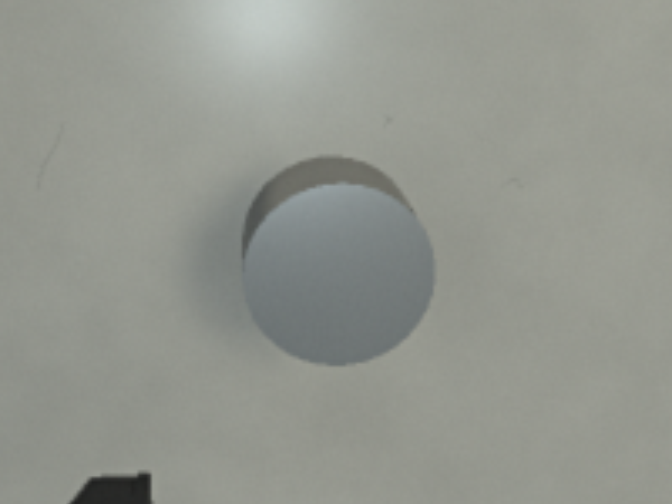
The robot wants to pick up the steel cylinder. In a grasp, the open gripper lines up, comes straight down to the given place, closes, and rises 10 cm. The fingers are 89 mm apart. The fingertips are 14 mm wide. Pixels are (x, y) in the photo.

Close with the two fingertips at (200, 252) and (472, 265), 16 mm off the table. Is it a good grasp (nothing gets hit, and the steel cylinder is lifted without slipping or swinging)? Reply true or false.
true
